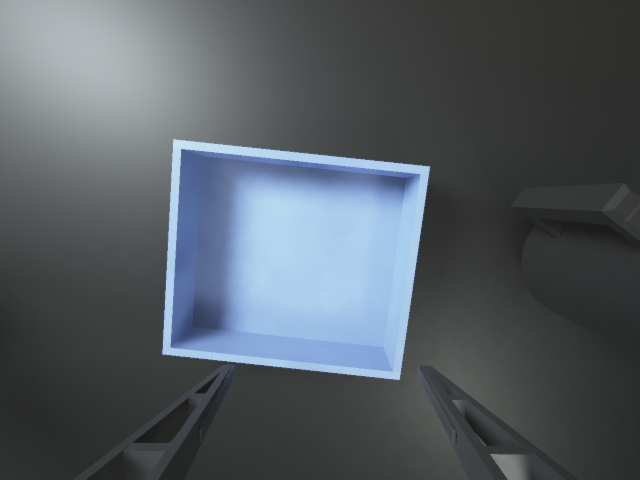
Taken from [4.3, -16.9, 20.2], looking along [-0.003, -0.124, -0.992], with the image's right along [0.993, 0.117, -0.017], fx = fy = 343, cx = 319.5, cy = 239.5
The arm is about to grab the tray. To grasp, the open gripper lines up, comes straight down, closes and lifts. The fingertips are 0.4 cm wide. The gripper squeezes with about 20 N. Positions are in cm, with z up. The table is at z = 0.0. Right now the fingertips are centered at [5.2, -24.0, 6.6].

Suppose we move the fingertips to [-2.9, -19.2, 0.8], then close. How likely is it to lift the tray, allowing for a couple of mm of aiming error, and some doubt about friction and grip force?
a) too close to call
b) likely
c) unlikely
b

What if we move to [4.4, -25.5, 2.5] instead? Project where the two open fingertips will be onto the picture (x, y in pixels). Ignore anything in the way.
[238, 357] and [377, 357]

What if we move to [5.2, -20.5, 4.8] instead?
[252, 279] and [418, 279]

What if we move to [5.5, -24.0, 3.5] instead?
[257, 339] and [406, 340]

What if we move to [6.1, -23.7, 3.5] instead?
[269, 335] and [419, 336]

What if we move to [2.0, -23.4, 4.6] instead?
[181, 328] and [340, 329]

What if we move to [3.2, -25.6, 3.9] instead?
[208, 368] and [359, 369]

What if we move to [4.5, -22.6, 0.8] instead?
[251, 295] and [382, 295]
